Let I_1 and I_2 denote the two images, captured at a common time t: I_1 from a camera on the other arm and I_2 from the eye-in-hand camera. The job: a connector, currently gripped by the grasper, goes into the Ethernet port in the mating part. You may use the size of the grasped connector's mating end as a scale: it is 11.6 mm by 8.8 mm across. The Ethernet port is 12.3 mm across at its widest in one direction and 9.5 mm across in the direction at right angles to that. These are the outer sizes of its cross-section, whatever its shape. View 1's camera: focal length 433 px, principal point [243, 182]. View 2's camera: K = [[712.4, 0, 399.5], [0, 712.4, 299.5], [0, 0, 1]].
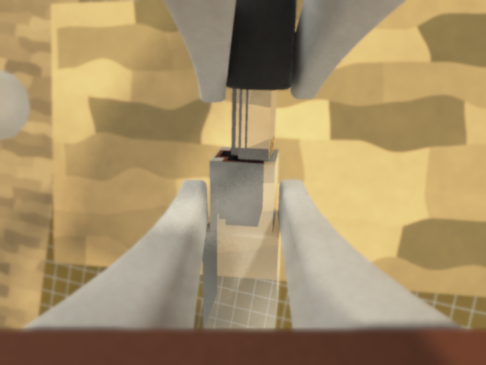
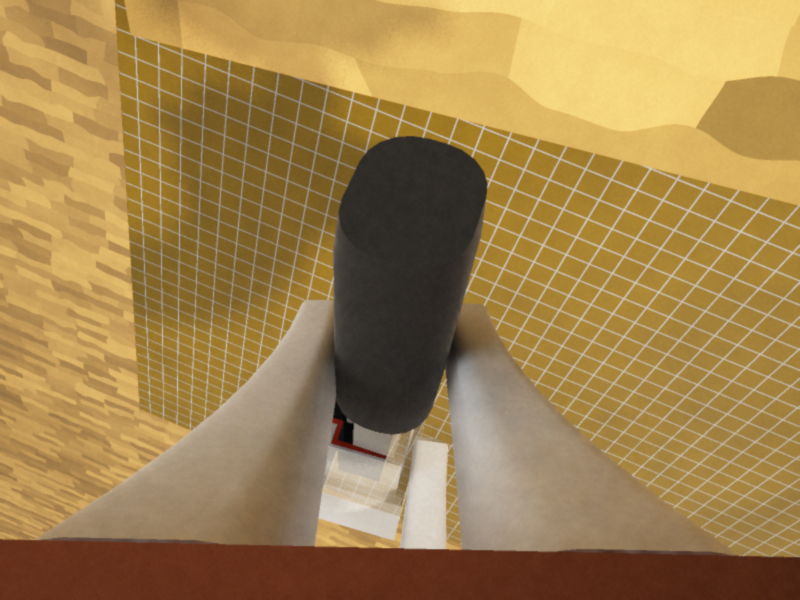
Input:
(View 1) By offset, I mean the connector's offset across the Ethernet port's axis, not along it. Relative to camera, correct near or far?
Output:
Far
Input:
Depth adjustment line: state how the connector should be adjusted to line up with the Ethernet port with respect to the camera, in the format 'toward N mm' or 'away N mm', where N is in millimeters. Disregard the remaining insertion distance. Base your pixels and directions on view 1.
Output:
away 1.0 mm
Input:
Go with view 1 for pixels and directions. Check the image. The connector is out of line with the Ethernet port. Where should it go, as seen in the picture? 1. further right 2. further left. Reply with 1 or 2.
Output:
2
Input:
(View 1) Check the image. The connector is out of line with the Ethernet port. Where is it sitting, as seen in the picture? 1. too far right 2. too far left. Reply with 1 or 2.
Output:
1
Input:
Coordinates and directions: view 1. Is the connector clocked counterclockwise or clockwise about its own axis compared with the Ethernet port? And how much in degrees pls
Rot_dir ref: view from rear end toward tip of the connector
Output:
2.4° clockwise
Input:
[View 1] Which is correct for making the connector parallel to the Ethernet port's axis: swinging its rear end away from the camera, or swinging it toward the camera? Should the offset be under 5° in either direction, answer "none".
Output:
none
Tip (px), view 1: [257, 155]
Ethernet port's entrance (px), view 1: [246, 155]
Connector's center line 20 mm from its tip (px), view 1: [260, 63]
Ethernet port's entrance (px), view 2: [371, 411]
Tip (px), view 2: [384, 418]
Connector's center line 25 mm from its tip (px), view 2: [395, 343]
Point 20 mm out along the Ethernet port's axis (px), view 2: [374, 355]
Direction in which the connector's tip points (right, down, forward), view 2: [-0.07, 0.53, 0.84]
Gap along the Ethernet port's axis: 0.03 cm
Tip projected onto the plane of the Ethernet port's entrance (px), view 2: [384, 419]
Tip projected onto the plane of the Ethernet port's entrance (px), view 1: [257, 156]
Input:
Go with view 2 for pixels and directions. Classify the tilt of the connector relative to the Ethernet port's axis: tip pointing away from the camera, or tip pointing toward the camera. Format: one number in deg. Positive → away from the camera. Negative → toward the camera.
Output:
-1.4
